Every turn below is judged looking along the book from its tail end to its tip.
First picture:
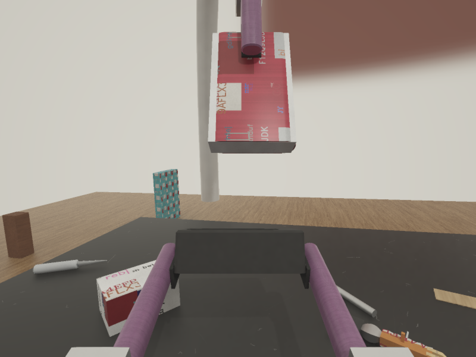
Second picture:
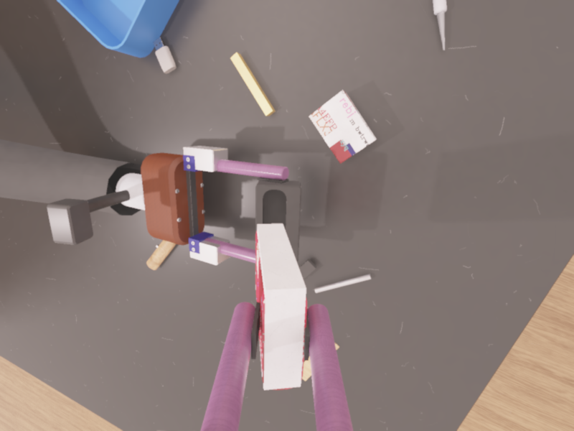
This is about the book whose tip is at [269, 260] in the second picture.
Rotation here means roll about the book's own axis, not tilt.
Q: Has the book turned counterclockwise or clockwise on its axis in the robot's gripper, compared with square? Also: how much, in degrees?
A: 0 degrees
